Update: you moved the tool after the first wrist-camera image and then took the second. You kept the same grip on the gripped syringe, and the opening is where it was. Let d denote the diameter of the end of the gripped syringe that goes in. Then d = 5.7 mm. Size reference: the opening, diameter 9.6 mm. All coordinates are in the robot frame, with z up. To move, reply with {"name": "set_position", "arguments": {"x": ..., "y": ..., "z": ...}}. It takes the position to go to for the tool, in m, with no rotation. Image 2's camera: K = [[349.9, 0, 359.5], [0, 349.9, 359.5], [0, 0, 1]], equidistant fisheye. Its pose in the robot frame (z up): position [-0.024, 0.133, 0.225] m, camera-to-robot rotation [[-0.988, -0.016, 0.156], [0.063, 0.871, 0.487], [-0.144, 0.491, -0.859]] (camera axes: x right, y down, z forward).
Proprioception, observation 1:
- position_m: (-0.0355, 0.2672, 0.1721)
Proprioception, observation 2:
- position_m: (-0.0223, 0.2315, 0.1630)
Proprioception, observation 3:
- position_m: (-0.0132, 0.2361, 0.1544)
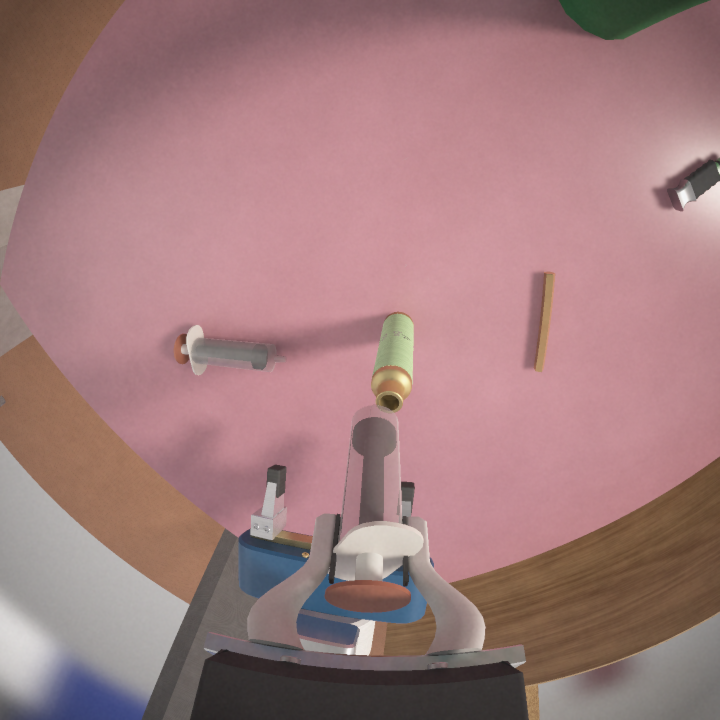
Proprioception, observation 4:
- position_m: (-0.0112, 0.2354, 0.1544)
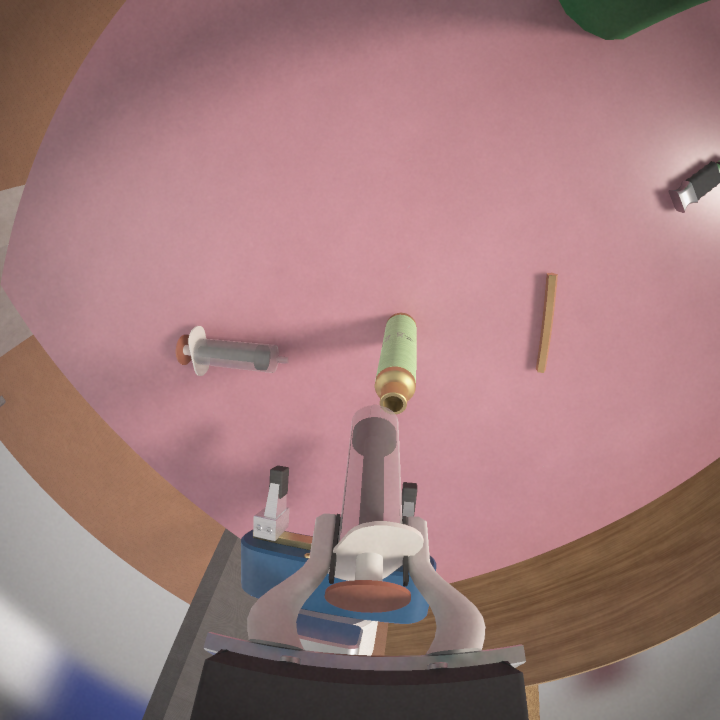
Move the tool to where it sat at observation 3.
{"name": "set_position", "arguments": {"x": -0.0132, "y": 0.2361, "z": 0.1544}}
